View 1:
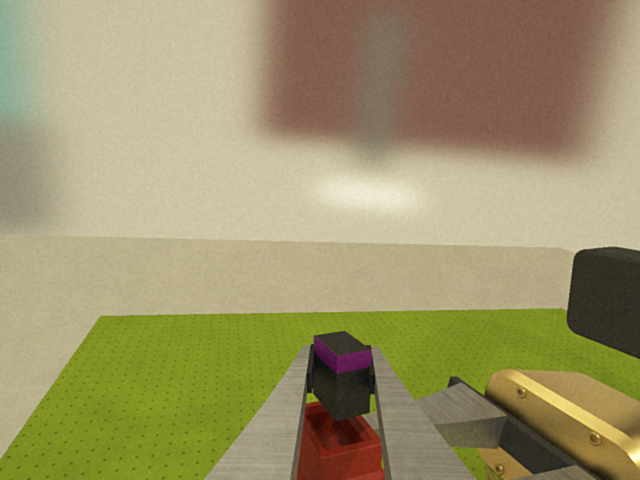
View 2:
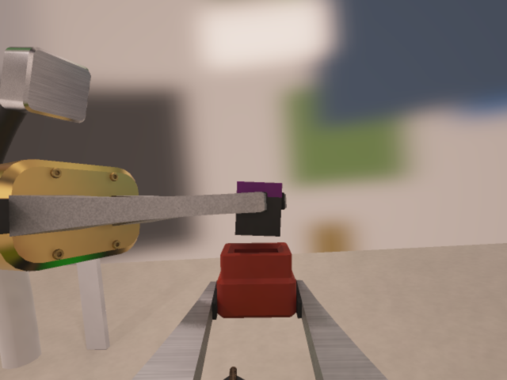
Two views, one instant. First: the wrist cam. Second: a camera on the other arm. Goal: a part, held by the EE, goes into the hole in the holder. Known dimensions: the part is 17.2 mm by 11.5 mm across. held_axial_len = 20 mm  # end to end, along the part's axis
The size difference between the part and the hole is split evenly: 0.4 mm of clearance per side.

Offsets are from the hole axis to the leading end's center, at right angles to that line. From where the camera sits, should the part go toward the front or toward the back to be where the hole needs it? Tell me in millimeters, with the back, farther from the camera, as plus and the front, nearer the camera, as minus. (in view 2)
+1.8 mm
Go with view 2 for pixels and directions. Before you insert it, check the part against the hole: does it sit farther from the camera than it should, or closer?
Closer
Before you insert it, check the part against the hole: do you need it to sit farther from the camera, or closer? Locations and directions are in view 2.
Farther
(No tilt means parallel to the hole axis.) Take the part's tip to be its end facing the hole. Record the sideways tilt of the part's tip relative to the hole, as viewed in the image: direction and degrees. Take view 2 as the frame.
Left, 3.2°
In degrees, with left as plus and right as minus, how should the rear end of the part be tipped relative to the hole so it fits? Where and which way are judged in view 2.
+3.2°
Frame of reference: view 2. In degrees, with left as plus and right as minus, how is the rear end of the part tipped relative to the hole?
-3.2°
